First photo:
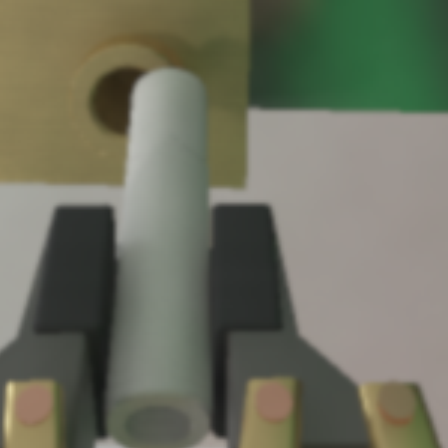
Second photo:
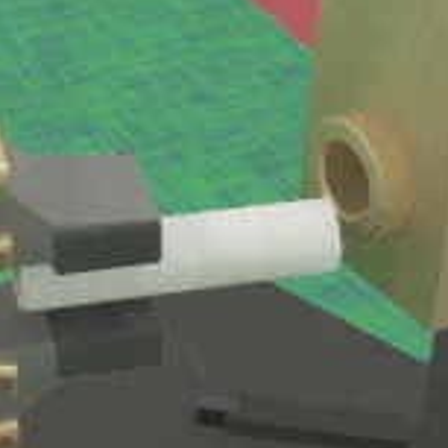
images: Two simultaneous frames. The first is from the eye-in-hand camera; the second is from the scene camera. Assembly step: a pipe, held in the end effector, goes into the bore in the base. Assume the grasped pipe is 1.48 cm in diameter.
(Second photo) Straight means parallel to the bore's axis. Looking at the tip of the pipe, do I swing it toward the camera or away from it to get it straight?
Away
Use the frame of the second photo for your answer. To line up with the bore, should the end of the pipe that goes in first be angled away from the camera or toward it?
away
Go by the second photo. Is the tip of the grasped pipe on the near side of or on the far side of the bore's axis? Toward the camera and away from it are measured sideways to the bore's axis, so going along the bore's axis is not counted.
Far side
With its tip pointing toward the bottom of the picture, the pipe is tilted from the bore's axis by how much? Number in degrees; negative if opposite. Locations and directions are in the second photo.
10.4
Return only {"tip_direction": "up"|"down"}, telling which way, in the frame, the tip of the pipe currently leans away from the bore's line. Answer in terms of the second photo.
{"tip_direction": "down"}
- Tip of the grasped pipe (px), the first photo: (170,97)
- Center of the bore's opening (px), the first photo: (128,103)
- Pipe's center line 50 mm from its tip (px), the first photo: (161,335)
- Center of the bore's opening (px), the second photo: (343,180)
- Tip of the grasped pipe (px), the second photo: (329,234)
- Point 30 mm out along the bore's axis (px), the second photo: (218,219)
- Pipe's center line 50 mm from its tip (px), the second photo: (82,265)
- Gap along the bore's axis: 5 mm
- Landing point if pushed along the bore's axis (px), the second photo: (350,227)
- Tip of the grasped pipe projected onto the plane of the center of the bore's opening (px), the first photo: (172,87)
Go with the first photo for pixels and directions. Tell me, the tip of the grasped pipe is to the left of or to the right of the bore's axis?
Right
